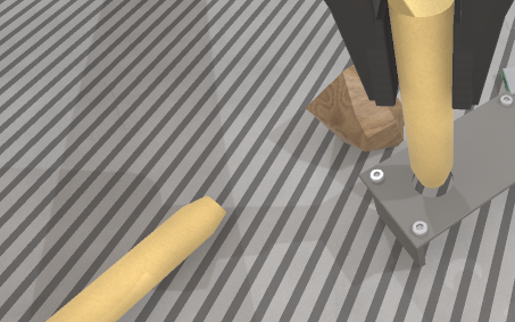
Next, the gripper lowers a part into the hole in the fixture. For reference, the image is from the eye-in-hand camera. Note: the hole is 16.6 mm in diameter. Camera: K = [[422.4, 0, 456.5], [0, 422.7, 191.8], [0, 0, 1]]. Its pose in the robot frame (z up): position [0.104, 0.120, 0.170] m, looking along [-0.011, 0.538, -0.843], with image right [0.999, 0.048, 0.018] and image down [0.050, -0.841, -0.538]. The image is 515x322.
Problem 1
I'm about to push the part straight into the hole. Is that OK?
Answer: Yes. It's lined up and straight, so guide it straight in.
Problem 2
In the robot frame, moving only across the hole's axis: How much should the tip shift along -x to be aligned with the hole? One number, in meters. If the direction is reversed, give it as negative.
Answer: 0.000
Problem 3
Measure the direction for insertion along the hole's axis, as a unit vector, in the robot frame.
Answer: [0.00, 0.00, -1.00]
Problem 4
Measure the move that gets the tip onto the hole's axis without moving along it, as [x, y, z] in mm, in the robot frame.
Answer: [0.0, 0.0, 0.0]
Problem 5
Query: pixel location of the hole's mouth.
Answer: (432, 179)
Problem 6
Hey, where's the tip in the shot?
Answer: (432, 176)
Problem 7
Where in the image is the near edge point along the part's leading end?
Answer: (433, 188)
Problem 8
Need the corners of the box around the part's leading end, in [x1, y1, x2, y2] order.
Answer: [419, 165, 446, 188]
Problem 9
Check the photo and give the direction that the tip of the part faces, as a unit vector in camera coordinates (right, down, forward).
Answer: [-0.01, 0.54, 0.84]
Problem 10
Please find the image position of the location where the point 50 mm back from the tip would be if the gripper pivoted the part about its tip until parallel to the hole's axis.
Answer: (427, 81)
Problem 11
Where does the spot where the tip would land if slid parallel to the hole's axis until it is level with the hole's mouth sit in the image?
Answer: (432, 179)
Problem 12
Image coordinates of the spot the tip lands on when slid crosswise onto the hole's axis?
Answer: (432, 176)
